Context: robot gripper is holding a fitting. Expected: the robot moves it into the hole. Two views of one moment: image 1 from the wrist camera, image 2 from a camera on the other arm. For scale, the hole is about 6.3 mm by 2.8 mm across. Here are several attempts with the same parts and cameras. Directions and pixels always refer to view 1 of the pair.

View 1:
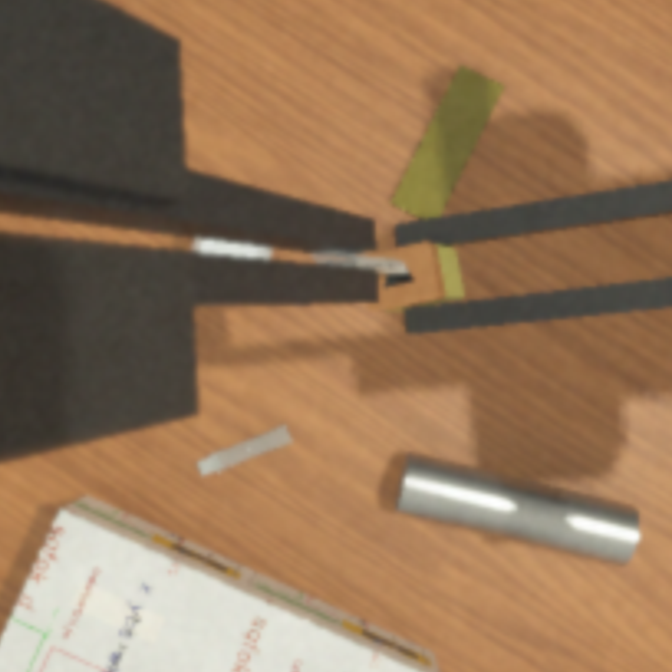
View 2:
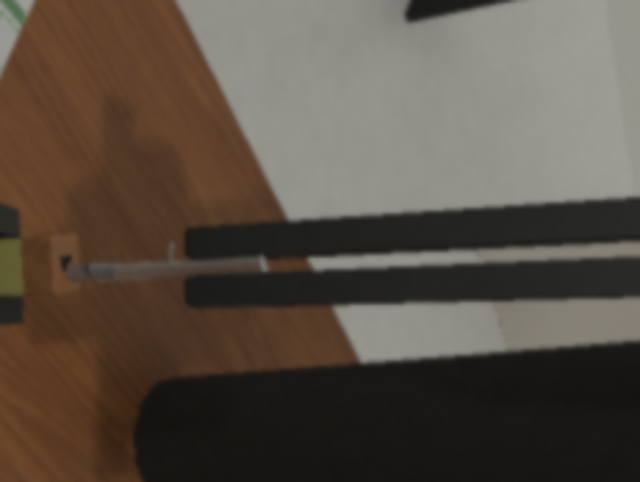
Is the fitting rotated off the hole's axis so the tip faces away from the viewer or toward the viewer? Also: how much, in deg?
0°

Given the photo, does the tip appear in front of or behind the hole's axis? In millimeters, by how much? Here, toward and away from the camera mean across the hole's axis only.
behind, 0.7 mm

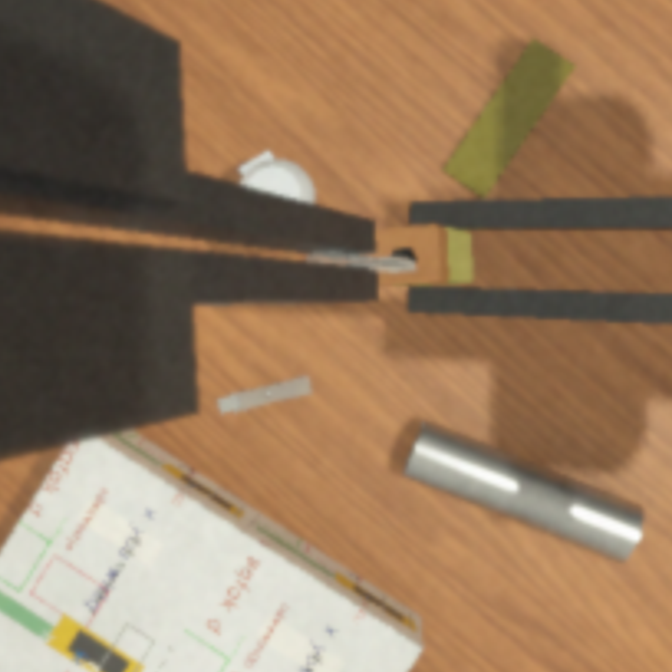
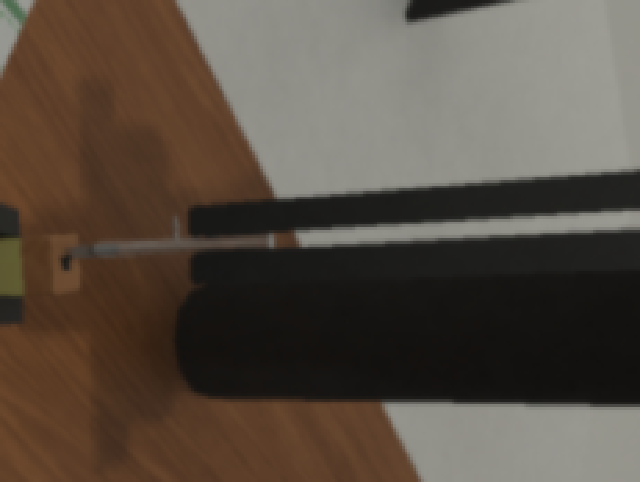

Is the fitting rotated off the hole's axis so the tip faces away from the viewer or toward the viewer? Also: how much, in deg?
toward, 1°

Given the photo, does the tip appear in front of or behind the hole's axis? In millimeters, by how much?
in front, 1.4 mm

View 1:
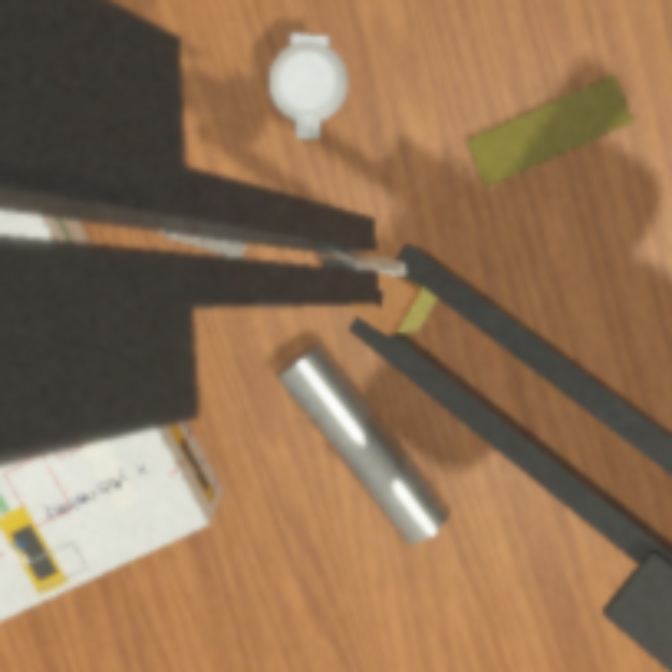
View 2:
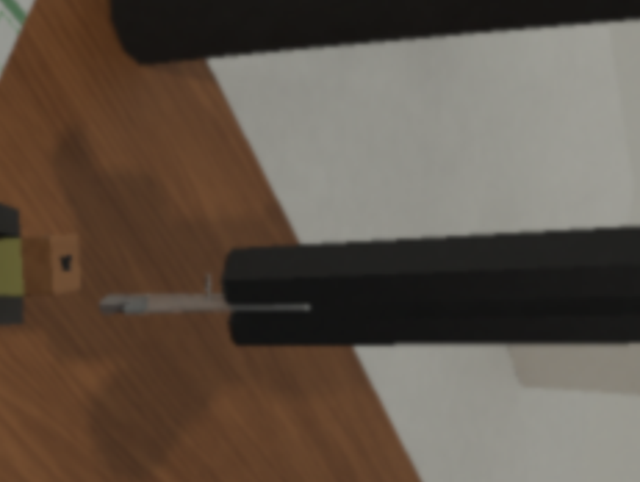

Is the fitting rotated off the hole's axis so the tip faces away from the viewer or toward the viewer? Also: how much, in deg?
0°

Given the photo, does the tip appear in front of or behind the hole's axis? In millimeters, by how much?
in front, 6.8 mm
